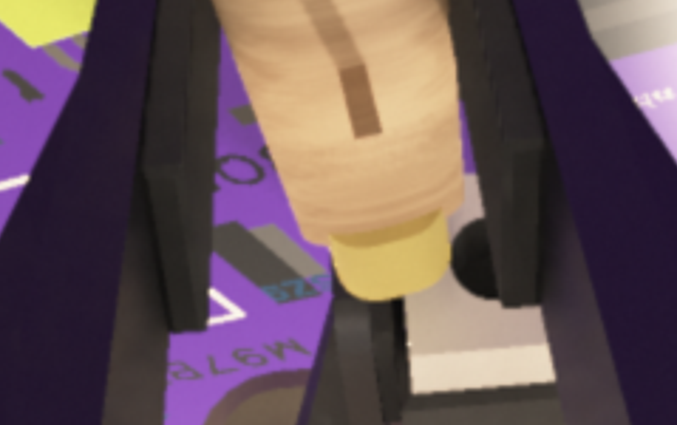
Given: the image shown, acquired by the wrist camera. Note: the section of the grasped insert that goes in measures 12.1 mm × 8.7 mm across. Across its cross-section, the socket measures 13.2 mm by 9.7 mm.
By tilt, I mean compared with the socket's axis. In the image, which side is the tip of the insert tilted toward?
Right
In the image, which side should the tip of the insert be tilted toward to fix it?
Left
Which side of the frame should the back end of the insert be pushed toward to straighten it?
Right
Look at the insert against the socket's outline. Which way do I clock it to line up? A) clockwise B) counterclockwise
A
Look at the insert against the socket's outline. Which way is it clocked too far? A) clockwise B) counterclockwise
B
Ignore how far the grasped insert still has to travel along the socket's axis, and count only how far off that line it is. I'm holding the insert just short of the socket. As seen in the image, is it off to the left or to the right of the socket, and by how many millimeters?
To the left, 12 mm
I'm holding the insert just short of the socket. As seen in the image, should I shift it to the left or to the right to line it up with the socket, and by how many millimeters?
To the right, 12 mm
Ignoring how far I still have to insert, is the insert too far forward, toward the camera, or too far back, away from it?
It's too far forward.
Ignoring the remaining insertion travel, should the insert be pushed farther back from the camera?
Yes.
